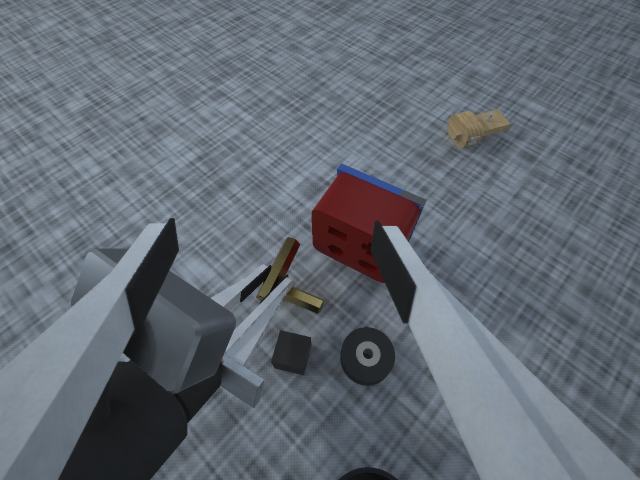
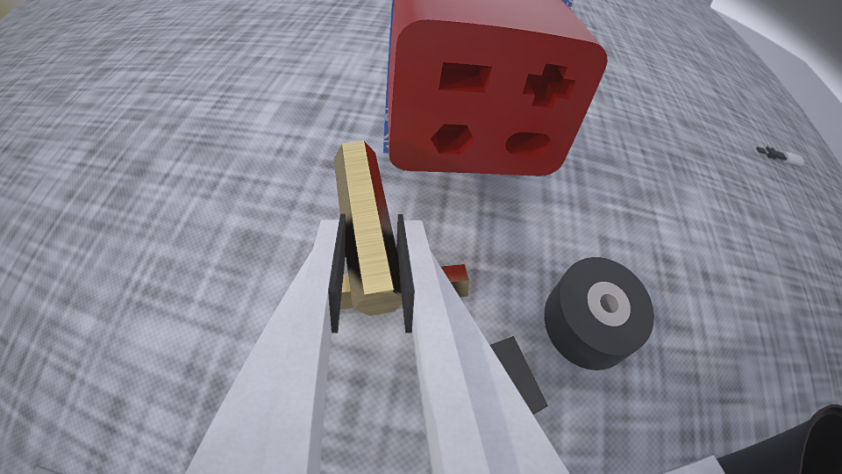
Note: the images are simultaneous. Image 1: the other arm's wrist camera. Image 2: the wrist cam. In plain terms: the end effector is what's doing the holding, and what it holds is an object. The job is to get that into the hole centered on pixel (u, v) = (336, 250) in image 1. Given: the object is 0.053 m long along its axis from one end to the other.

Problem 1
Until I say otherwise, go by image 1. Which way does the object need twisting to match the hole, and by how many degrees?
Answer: Clockwise, 4°

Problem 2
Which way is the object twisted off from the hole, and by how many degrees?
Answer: Counterclockwise, 4°

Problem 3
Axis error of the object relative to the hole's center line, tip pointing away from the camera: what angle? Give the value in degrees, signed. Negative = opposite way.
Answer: 3

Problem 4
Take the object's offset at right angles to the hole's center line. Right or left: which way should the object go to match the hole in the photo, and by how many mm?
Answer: Right, 32.1 mm

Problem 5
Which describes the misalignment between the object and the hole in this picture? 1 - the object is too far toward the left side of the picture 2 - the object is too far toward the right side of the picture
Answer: 1

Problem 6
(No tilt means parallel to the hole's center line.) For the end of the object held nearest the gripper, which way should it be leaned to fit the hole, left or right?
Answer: left

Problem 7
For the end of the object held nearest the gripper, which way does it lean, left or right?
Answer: right

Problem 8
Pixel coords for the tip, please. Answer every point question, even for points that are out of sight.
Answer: [292, 241]

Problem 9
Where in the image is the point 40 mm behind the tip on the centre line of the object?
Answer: [271, 285]

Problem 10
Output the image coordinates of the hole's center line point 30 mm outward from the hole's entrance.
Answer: [316, 281]

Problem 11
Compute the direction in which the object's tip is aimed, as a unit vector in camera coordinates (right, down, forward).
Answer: [0.36, -0.80, 0.48]

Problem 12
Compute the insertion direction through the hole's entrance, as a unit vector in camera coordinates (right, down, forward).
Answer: [0.50, -0.75, 0.44]

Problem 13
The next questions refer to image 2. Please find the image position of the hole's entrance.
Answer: [452, 139]

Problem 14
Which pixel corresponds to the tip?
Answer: [354, 154]

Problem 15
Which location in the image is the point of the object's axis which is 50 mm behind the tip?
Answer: [378, 294]

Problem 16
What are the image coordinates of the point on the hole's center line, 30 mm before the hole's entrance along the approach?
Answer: [464, 205]

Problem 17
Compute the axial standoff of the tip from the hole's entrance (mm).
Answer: 10.7 mm

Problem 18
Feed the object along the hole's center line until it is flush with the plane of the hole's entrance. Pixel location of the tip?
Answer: [356, 133]

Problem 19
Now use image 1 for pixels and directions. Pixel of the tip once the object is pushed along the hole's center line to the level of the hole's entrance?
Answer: [300, 231]
